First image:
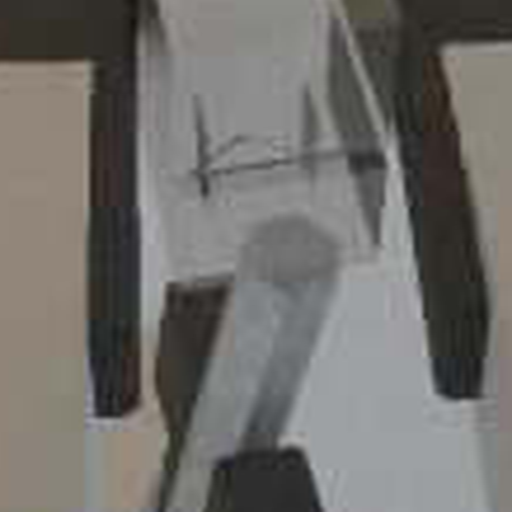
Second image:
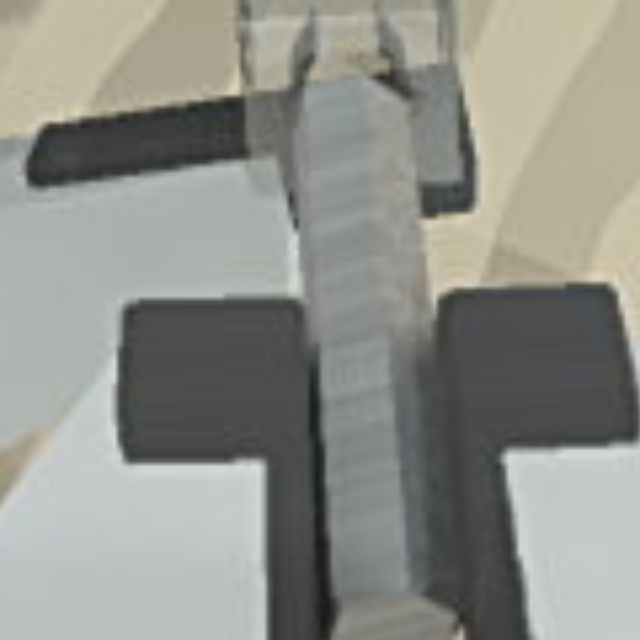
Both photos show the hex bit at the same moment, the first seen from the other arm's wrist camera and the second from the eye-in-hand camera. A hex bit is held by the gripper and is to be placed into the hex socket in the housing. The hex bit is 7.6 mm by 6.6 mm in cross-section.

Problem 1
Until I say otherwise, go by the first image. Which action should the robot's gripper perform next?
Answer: Swing the hex bit's rear end 9° right, pivoting on its tip. Twist it 17° clockwise, as seen from its rear end. Shift the hex bit 2.8 mm left. Then guide it straight in.
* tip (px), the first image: (294, 249)
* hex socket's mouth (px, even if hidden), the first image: (254, 193)
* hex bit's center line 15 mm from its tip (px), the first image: (256, 365)
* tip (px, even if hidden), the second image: (349, 115)
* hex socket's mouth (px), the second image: (351, 106)
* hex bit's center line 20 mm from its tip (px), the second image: (367, 324)
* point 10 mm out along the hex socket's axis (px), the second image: (357, 177)
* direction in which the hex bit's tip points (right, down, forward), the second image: [-0.02, -0.54, 0.84]
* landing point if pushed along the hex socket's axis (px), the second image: (345, 67)
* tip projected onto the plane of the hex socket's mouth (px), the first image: (298, 189)
